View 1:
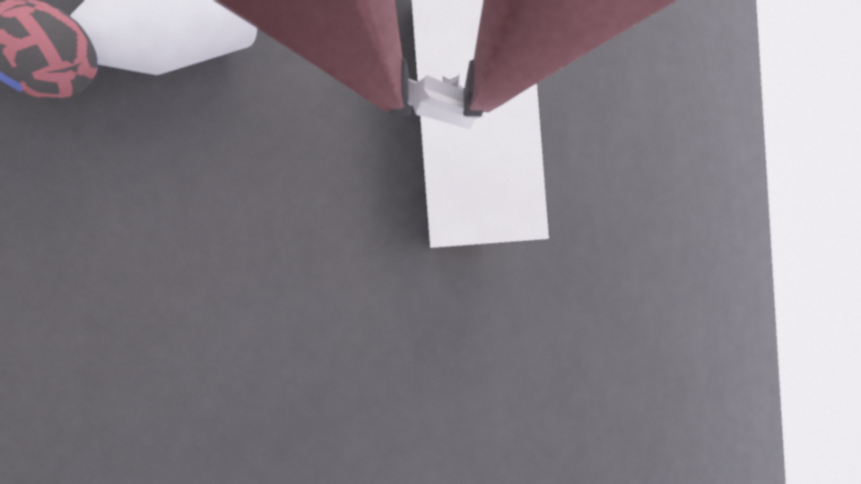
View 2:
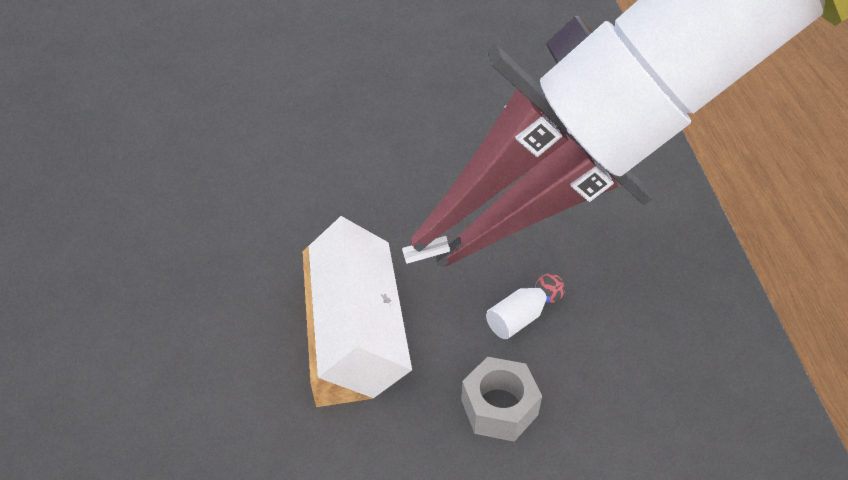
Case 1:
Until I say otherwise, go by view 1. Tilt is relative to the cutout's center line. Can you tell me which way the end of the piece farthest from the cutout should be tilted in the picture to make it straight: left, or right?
Right

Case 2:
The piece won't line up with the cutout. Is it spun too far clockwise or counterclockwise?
It's spun 7° too far clockwise.

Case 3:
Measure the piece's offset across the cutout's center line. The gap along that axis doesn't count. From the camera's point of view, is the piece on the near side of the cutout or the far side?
The near side.

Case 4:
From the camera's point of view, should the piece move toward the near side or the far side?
Toward the far side.

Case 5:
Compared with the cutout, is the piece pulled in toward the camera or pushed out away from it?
Pulled in

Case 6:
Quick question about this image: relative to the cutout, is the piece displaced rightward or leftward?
It's displaced rightward.

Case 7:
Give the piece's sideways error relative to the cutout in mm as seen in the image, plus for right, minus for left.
+7.5 mm

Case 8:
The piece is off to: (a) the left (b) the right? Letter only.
b

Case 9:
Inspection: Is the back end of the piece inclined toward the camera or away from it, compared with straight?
The back end is inclined 11° toward the camera.

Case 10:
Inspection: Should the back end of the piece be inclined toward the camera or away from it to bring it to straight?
The back end should be inclined 11° away from the camera.

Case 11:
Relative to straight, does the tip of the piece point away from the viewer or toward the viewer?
away
